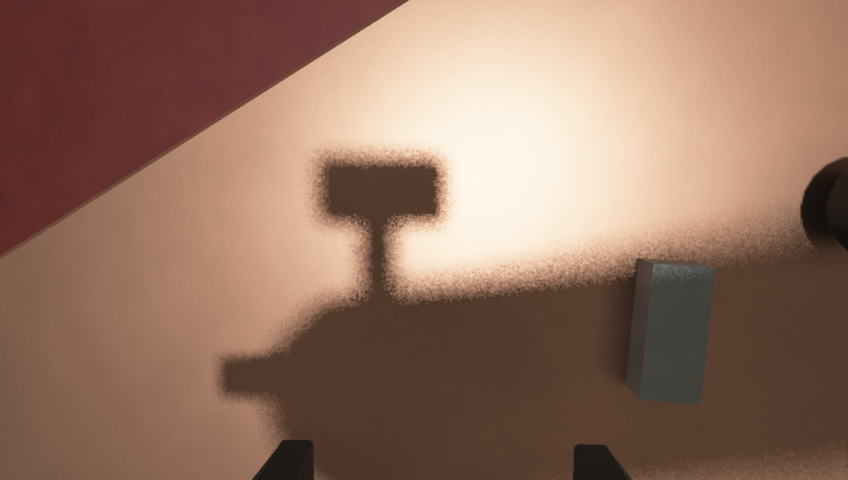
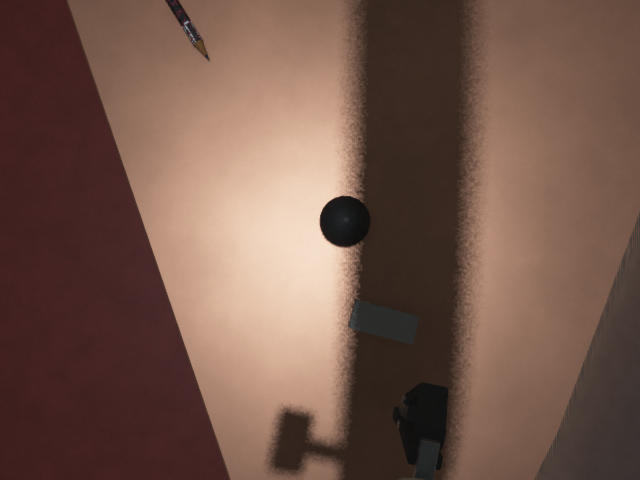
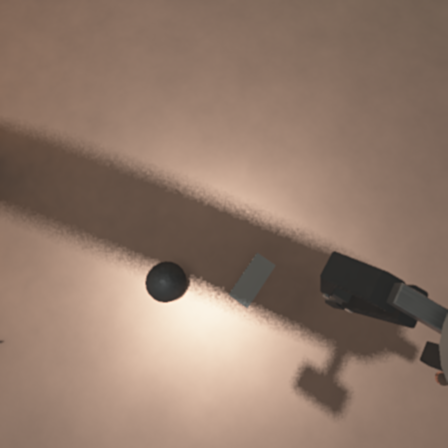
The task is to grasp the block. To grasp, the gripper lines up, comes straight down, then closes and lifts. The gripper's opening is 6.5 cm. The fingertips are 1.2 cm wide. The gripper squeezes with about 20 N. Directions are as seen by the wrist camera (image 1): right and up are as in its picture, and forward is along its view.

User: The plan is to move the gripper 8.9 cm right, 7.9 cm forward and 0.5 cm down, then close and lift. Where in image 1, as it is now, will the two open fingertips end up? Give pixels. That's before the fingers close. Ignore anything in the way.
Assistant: (579, 397) and (747, 400)

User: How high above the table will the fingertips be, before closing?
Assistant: 0.9 cm

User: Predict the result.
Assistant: It's held firmly, and lifts cleanly.

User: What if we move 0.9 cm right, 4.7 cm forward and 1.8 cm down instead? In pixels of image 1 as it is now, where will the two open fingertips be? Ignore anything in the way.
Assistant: (367, 463) and (561, 466)

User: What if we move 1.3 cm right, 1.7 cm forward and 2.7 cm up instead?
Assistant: (372, 349) and (604, 351)

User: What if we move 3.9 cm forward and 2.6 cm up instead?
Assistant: (337, 338) and (540, 340)

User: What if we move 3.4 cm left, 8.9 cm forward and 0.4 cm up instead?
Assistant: (275, 369) and (432, 371)
